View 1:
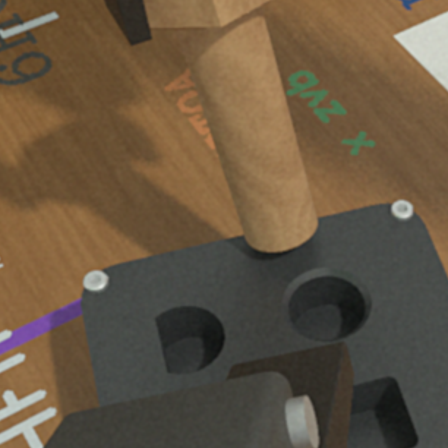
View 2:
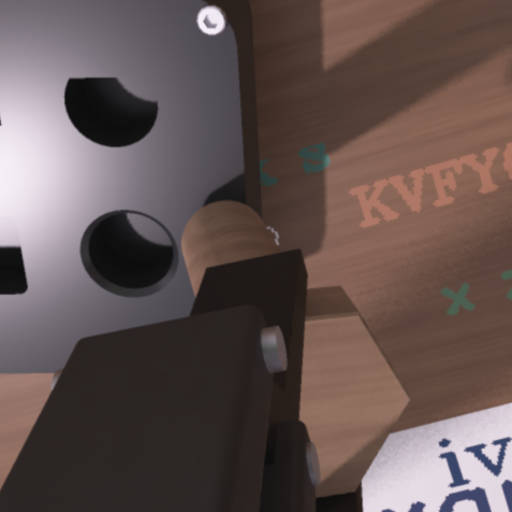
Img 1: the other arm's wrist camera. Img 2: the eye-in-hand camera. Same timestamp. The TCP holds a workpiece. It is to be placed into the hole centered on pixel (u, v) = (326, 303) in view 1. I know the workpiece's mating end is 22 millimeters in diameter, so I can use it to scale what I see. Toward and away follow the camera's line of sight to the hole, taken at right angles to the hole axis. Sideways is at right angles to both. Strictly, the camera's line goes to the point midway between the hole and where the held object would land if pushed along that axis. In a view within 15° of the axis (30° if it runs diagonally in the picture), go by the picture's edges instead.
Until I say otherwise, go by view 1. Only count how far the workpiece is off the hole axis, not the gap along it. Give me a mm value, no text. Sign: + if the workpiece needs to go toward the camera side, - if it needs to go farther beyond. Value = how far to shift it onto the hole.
24.7

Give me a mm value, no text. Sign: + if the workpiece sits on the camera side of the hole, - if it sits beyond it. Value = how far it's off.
-24.7

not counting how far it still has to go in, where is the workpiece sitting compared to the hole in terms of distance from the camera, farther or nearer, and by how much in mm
farther, 24.7 mm

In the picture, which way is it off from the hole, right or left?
left

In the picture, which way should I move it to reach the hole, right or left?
right

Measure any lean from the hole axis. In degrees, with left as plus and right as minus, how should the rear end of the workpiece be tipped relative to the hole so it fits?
-9°

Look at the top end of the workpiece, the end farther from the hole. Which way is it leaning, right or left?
Left

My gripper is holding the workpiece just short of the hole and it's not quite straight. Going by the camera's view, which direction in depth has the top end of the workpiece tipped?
Away from the camera

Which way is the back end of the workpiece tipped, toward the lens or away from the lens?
Away from the lens

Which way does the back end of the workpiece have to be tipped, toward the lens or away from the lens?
Toward the lens
